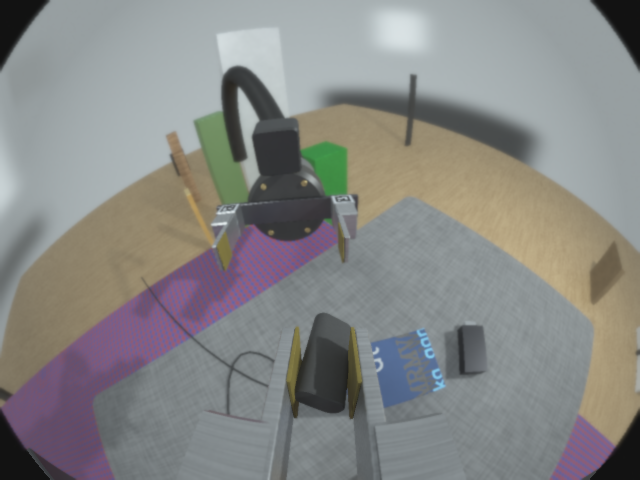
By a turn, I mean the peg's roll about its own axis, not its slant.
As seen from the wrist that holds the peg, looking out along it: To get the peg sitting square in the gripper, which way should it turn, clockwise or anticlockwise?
anticlockwise
